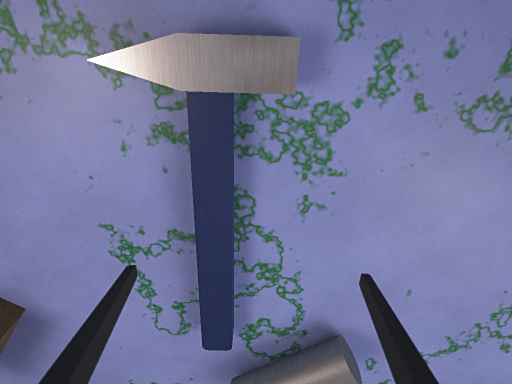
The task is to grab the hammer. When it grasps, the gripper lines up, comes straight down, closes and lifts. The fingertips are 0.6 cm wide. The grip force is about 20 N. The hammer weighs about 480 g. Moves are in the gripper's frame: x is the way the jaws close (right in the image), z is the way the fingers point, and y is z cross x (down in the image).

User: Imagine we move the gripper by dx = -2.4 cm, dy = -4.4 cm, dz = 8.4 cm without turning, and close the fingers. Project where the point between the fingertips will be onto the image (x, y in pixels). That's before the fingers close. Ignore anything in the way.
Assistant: [212, 112]

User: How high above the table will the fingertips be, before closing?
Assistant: 0.8 cm

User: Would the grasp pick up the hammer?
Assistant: Yes

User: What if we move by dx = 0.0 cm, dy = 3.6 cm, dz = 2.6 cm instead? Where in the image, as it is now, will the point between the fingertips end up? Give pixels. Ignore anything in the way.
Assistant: [248, 294]

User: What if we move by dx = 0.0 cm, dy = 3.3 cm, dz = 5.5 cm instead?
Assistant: [249, 255]

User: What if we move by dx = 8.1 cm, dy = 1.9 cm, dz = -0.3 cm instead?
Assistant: [441, 322]

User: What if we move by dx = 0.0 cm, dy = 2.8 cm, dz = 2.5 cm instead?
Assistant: [248, 285]

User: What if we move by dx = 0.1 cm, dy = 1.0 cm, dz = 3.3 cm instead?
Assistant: [251, 246]

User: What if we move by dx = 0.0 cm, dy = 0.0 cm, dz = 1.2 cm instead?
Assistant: [249, 255]
